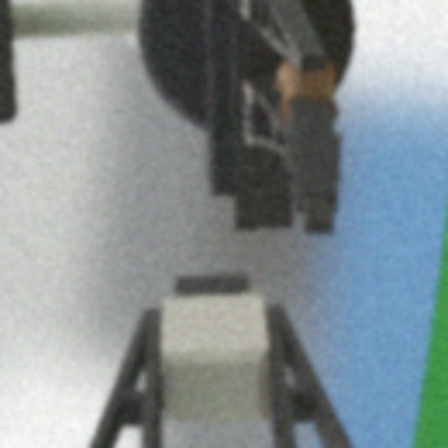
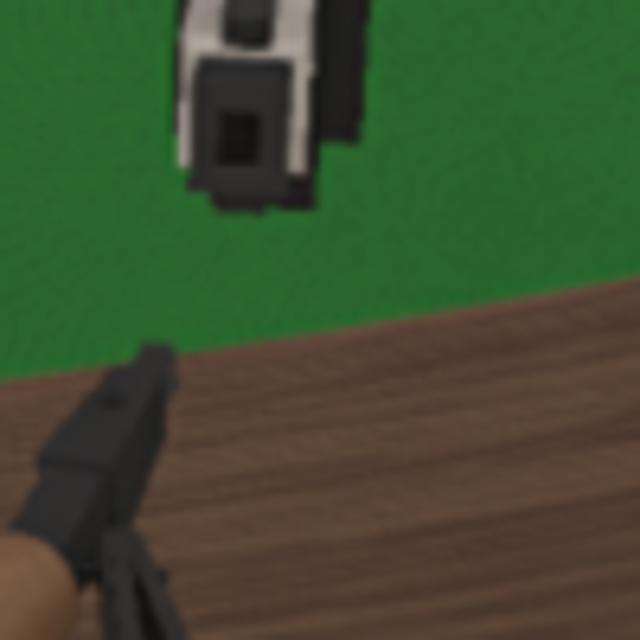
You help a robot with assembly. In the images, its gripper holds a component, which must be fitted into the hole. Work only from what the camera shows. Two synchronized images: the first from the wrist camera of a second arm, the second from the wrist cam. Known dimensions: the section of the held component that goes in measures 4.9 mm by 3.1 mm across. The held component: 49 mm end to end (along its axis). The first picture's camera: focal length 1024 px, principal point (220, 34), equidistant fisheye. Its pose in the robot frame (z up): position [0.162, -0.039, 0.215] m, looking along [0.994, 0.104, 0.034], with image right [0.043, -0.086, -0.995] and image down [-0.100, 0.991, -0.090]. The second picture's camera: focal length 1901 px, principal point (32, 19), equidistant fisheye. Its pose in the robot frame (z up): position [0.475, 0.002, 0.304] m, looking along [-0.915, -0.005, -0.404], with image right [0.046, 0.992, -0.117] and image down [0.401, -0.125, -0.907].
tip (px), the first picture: (319, 228)
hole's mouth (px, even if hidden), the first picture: (212, 301)
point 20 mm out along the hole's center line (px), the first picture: (210, 240)
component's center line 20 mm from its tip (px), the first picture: (314, 157)
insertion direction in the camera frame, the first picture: [0.03, 0.30, -0.95]
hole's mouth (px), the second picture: (238, 140)
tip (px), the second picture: (162, 363)
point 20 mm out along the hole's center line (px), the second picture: (225, 232)
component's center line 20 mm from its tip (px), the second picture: (91, 484)
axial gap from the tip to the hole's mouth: 12.2 mm
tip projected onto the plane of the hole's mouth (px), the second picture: (173, 302)
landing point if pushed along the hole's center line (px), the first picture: (328, 264)
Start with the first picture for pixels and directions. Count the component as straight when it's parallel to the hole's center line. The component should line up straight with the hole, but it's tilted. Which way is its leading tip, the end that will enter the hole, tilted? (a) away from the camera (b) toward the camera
a
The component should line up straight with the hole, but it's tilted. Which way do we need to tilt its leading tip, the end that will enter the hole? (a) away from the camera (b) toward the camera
b
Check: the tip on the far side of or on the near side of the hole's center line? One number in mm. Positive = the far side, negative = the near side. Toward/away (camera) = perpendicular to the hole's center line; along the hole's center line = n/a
-3.8
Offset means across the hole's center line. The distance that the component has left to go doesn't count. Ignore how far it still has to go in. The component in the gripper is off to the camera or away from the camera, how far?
To the camera, 3.8 mm.
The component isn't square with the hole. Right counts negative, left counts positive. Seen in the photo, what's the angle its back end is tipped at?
-5°
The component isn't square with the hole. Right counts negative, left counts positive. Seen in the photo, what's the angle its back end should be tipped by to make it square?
5°
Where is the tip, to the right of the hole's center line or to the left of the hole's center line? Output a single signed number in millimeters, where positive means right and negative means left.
18.7
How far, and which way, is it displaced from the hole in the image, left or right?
18.7 mm right
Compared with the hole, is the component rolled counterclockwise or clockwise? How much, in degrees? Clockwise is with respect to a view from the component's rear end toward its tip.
Unclear from this view: probably between 13° clockwise and 17° counterclockwise. A closer look or another angle would help.
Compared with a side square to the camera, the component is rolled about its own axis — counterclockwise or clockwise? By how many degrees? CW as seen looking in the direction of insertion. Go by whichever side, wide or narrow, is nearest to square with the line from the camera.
Hard to tell from this view: probably between 8° clockwise and 23° counterclockwise. A closer look or another angle would help.
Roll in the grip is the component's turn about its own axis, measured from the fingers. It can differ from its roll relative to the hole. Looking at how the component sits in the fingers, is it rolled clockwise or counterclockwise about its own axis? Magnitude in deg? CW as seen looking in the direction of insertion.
Hard to tell from this view: somewhere between 20° clockwise and 10° counterclockwise. A closer look or another angle would help.
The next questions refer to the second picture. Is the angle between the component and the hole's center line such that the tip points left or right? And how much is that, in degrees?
12° right
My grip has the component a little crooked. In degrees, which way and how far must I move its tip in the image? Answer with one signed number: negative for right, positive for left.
12°
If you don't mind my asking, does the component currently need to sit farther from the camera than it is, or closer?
closer
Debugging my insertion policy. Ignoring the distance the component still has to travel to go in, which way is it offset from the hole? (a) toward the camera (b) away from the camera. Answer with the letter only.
b
